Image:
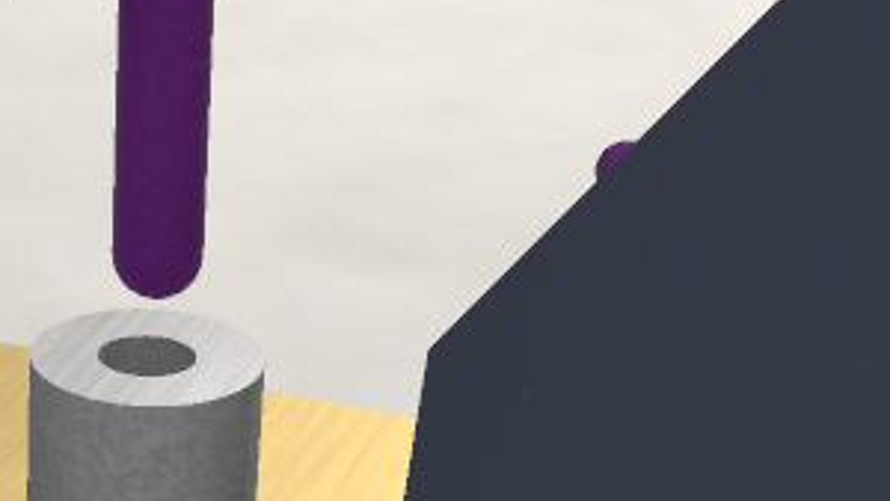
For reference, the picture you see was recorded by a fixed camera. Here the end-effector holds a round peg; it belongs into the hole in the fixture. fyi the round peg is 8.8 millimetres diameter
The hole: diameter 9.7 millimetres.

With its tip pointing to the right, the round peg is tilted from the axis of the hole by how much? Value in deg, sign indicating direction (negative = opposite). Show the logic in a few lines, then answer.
Tip at [156, 294]
20 mm back along its center line: [162, 97]
If it were straight, that would be at [164, 98]
The difference has a component of 1.5 px to the left
At about 10.71 px/mm, that's 1.5 / 10.71 = 0.1 mm
Its top leans asin(0.1 / 20) = 0° that way
Answer: 0
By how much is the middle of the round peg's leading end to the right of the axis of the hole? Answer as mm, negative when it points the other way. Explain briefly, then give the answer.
Tip at [156, 294], hole at [147, 355]
Gap along the axis ≈ 6.8 mm
Pushed straight in, it lands at [153, 358]
Its miss has a component of 6.6 px to the right
Scale that way ≈ 10.21 px/mm
Offset = 6.6 / 10.21 = 0.6 mm
Answer: +0.6
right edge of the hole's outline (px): [196, 357]
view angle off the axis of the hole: 66°
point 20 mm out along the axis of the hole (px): [154, 164]
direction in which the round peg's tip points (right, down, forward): [0.01, 0.89, 0.46]
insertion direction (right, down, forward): [0.00, 0.88, 0.47]
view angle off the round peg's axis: 67°
